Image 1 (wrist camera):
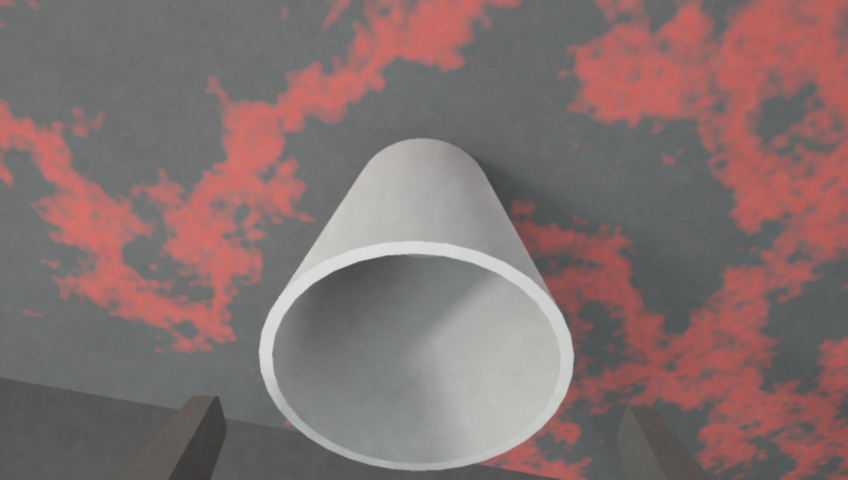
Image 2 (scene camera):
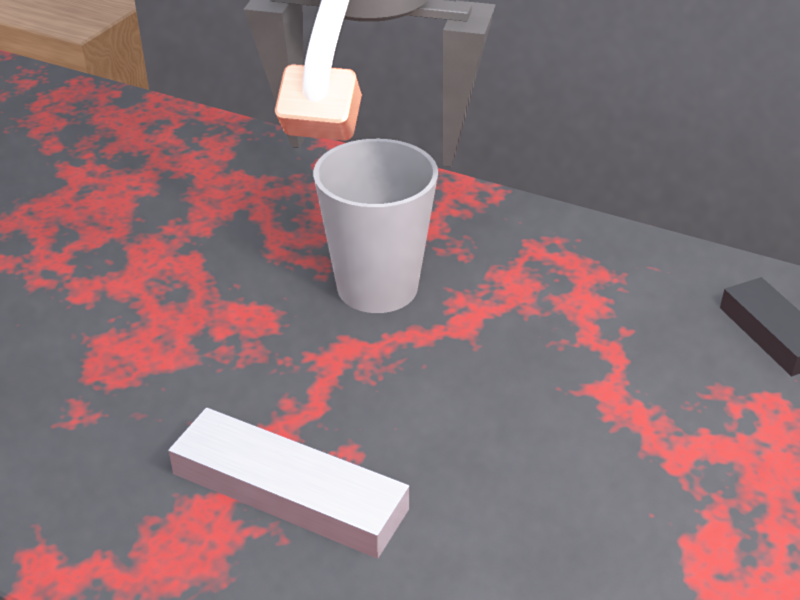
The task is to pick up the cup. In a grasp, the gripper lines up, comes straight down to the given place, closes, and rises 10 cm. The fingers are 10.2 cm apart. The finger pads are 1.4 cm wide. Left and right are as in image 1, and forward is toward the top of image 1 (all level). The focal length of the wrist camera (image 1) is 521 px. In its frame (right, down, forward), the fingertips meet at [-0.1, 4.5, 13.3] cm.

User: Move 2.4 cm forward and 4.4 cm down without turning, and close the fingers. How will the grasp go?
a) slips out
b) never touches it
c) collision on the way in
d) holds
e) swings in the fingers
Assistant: d
